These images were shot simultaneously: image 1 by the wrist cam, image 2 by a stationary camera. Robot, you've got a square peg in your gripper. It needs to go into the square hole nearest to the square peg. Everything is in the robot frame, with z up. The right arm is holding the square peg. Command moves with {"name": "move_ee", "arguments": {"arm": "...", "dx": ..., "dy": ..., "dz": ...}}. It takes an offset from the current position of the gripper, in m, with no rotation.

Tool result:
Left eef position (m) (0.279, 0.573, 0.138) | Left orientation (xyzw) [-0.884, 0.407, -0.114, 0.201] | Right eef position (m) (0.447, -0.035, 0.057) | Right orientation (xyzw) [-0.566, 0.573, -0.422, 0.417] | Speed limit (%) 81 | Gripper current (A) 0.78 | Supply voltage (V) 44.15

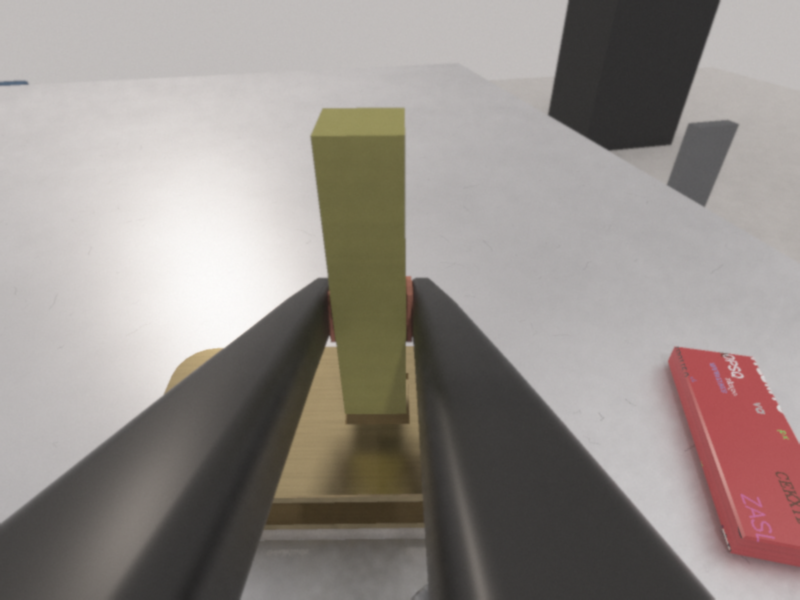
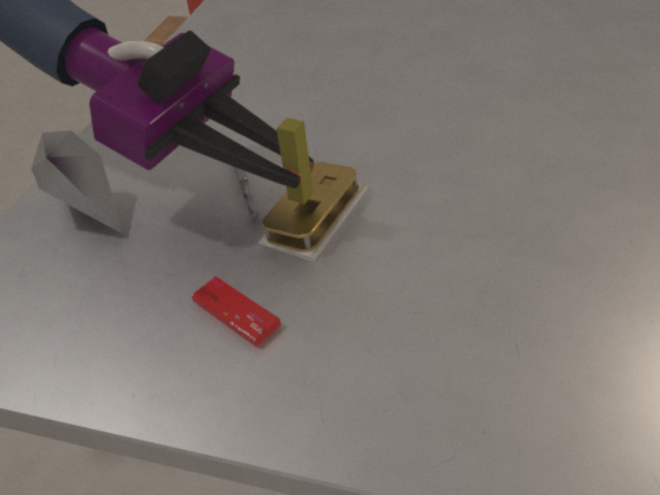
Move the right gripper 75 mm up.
{"name": "move_ee", "arguments": {"arm": "right", "dx": 0.000, "dy": 0.000, "dz": 0.075}}
